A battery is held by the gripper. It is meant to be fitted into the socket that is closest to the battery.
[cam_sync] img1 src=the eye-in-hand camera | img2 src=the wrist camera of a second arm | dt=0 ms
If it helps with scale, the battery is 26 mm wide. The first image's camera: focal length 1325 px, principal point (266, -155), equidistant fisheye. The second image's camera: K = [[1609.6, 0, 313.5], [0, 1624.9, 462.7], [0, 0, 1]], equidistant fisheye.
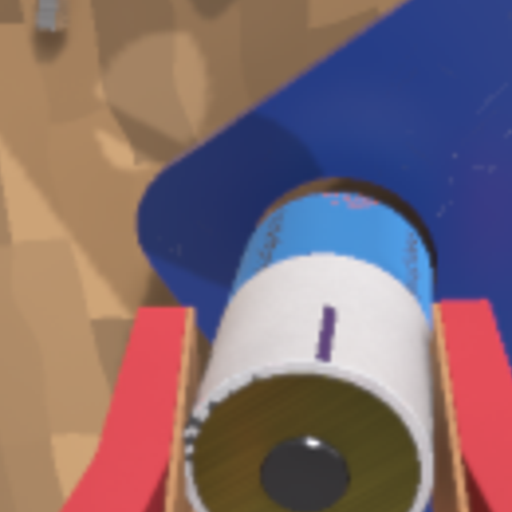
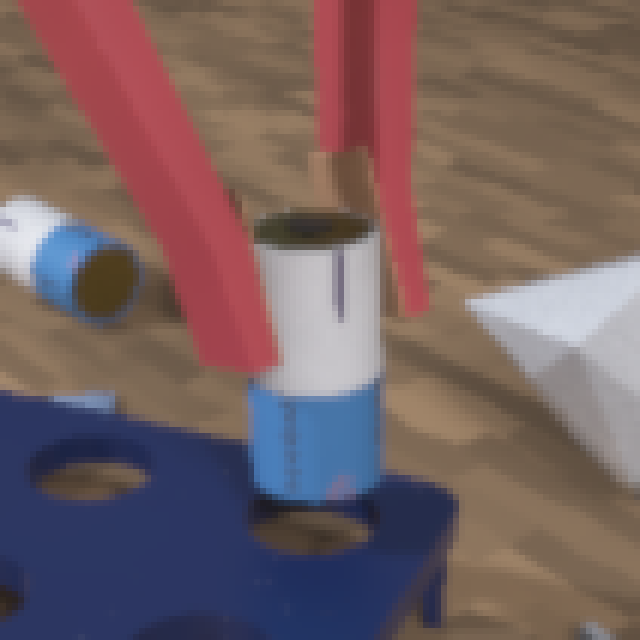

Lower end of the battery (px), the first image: (335, 280)
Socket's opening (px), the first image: (342, 268)
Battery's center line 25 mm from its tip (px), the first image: (322, 363)
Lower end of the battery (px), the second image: (318, 472)
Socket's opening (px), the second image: (311, 517)
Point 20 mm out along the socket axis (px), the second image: (311, 429)
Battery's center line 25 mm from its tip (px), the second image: (314, 354)
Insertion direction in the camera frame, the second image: [-0.01, 0.87, 0.50]
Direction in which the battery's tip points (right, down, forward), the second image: [0.03, 0.90, 0.44]
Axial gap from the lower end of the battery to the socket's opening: 11.4 mm
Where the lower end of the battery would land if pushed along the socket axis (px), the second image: (318, 521)
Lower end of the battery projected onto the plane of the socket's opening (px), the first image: (340, 254)

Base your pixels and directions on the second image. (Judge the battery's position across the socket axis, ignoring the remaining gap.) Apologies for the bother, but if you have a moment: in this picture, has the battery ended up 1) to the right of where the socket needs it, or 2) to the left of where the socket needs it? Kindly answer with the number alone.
1

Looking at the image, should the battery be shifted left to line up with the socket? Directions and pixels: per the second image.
Yes

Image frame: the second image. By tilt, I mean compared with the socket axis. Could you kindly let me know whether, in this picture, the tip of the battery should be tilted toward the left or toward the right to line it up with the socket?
The tip should be tilted toward the left.

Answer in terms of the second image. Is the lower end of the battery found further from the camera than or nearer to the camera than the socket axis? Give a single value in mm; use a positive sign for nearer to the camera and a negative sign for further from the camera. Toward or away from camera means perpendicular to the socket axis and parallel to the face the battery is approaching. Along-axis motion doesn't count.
1.7

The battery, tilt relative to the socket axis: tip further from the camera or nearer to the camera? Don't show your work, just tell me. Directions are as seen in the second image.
Nearer

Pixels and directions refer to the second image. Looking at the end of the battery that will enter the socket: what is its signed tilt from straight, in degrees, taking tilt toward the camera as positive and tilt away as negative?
3.6°
